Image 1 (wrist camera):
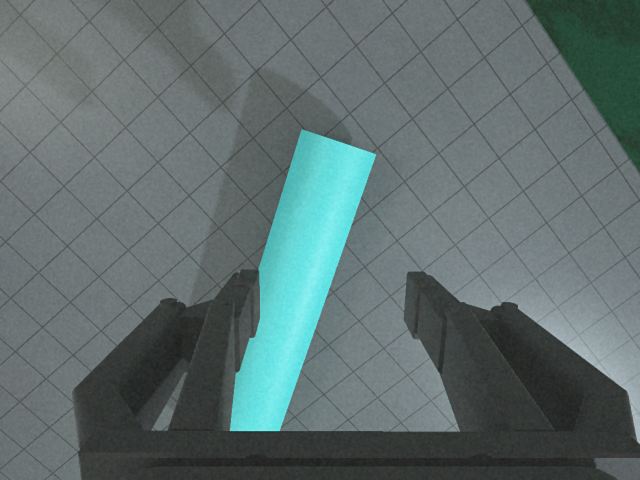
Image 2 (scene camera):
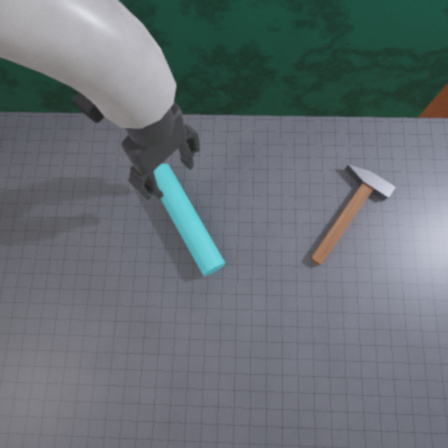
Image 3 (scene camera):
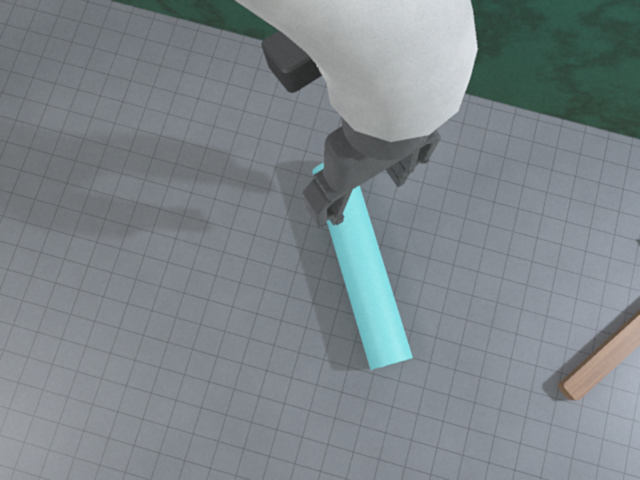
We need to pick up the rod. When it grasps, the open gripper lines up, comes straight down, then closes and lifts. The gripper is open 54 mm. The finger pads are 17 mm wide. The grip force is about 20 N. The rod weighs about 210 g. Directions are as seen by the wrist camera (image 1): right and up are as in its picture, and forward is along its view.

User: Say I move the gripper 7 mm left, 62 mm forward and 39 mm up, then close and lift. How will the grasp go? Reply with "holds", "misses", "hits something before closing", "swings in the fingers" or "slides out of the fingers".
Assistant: swings in the fingers
